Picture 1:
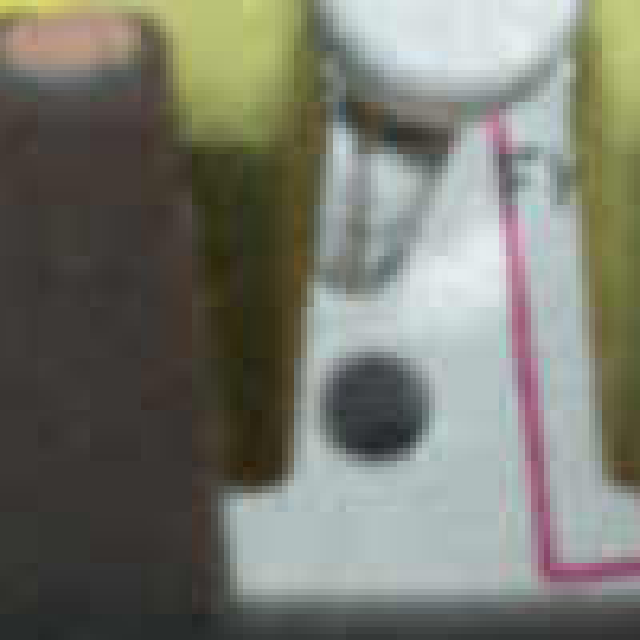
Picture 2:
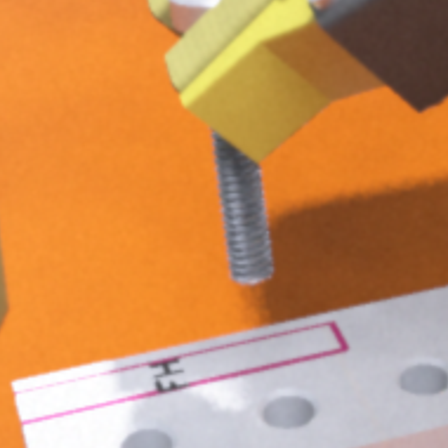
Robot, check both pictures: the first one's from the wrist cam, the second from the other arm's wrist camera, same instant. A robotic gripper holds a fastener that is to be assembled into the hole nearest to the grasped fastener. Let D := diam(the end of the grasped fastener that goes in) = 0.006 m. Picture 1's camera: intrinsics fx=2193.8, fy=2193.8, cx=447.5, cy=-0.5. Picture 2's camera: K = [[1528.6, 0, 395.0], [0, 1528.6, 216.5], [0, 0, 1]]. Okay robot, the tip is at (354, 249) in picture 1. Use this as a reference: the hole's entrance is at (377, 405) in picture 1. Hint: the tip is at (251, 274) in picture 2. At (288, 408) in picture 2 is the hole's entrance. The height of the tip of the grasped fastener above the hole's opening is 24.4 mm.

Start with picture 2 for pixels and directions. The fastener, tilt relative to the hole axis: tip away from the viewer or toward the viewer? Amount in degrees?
toward, 8 degrees

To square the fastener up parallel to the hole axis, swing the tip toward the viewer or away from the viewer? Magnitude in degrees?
away, 8 degrees

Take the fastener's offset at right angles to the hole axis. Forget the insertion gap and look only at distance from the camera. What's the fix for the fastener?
Move it away from the camera.

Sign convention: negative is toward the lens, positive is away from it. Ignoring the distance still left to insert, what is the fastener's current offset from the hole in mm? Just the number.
-1
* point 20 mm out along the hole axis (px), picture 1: (367, 336)
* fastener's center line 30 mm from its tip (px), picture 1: (423, 49)
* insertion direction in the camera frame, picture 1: [0.00, 0.37, 0.93]
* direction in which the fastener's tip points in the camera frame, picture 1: [-0.14, 0.40, 0.91]
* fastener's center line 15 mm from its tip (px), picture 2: (238, 172)
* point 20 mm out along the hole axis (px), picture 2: (282, 294)
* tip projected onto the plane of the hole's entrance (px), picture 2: (261, 415)
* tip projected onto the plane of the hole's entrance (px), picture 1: (369, 345)

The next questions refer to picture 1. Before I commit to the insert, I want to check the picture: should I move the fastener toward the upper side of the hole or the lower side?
Move it toward the lower side in the picture.

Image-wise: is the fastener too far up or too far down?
Too far up

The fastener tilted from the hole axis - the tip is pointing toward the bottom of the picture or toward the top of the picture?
down

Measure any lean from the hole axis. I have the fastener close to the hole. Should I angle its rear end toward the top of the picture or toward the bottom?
Bottom
